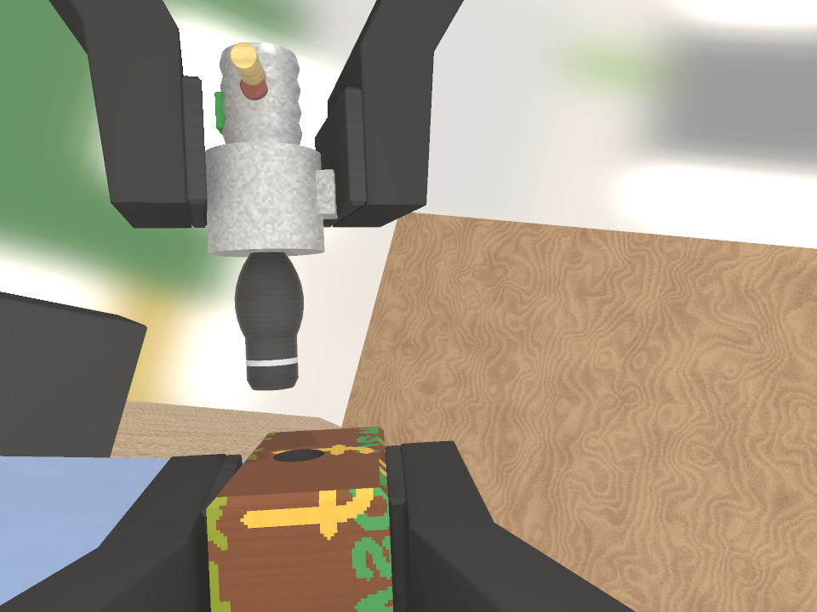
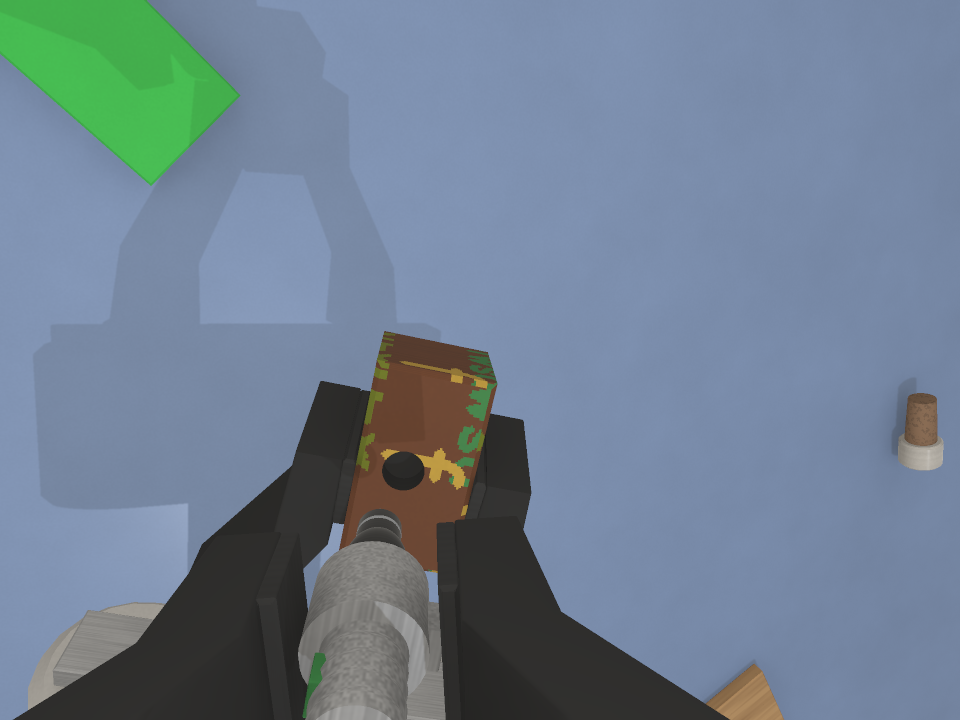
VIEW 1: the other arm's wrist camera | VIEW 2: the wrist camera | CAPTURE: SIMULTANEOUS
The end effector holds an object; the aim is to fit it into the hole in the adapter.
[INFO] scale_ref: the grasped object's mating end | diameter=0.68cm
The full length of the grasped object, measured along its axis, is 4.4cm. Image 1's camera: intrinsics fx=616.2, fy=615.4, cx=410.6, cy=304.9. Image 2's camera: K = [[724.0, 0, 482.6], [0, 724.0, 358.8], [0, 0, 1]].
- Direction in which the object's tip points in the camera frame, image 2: [-0.08, -0.28, 0.96]
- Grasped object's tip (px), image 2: [380, 524]
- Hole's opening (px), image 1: [298, 455]
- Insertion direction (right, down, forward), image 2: [-0.07, -0.26, 0.96]
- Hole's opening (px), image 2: [403, 471]
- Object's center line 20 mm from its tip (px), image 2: [371, 600]
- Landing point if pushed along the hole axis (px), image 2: [384, 495]
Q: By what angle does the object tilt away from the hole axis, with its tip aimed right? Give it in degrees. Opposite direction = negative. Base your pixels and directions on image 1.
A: -0.2
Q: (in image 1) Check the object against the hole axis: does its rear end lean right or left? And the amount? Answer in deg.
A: 0.2 deg right
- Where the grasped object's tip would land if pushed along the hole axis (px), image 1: [276, 465]
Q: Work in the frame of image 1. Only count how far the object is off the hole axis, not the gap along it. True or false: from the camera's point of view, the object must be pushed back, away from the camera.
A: True
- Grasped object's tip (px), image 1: [273, 387]
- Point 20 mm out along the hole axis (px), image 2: [398, 528]
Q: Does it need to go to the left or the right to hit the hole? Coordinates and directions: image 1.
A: right
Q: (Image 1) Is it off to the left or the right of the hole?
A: left
